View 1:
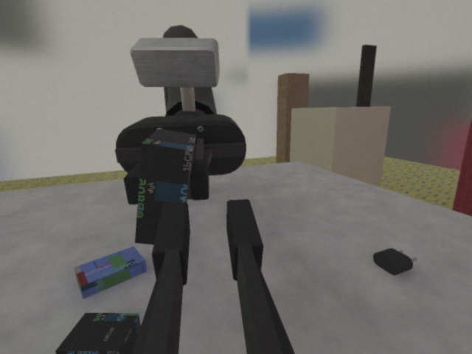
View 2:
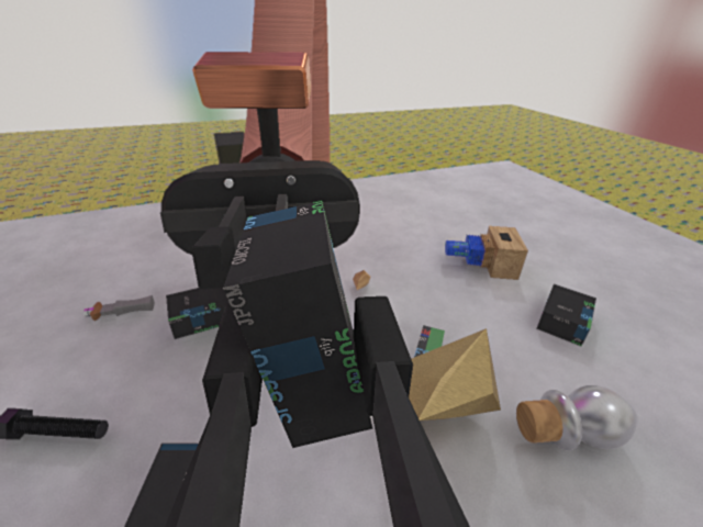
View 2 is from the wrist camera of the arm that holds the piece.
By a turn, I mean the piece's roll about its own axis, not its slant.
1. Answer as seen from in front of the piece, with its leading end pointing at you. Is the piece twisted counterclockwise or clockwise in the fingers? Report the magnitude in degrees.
12° clockwise
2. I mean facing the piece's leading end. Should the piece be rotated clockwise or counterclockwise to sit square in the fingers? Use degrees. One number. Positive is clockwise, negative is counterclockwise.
-12
